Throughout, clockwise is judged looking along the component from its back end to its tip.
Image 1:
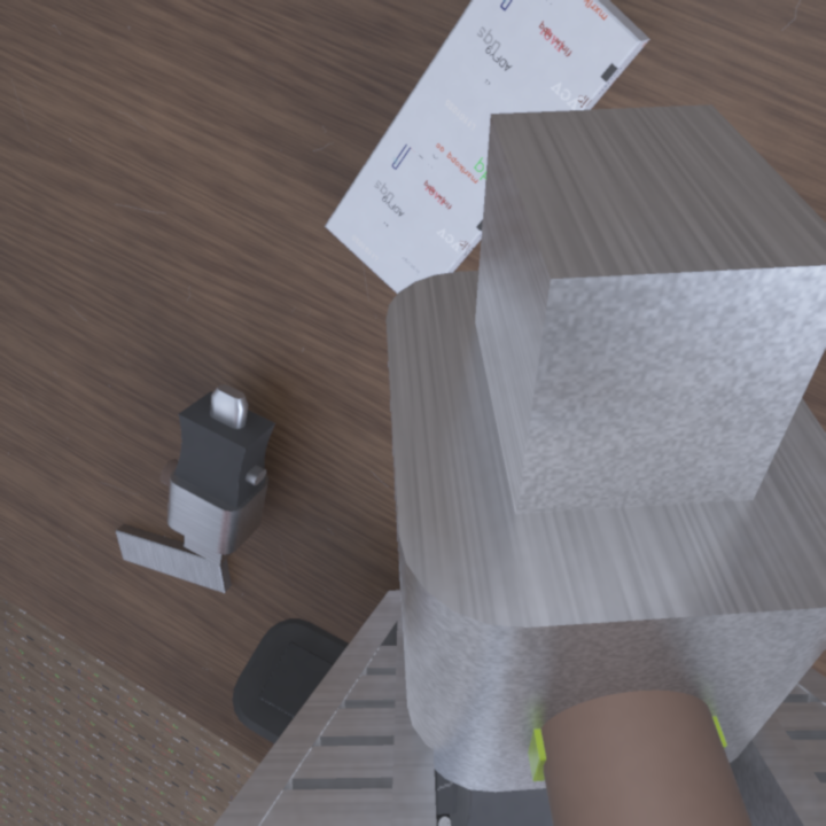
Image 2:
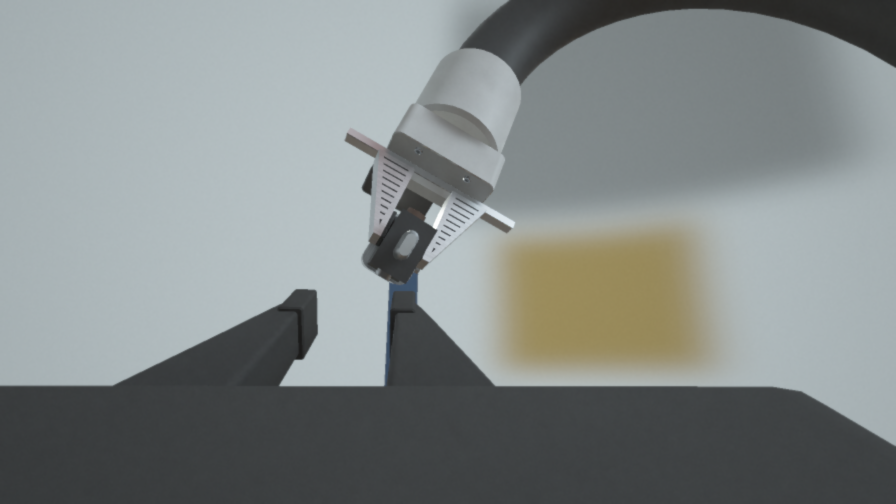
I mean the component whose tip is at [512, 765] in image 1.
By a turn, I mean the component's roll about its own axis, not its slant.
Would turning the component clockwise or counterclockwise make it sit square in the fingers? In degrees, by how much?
3° clockwise
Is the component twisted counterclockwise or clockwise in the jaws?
counterclockwise
